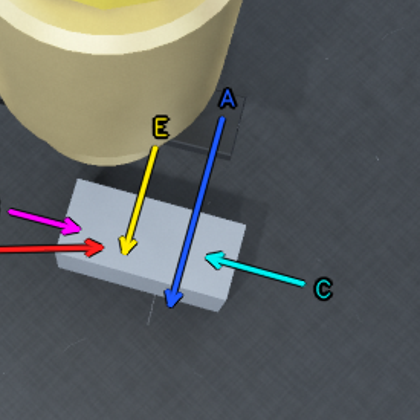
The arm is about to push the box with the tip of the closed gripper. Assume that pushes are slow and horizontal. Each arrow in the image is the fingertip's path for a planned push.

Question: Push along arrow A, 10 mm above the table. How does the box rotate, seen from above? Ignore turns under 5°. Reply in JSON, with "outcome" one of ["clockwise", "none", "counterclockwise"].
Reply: {"outcome": "clockwise"}
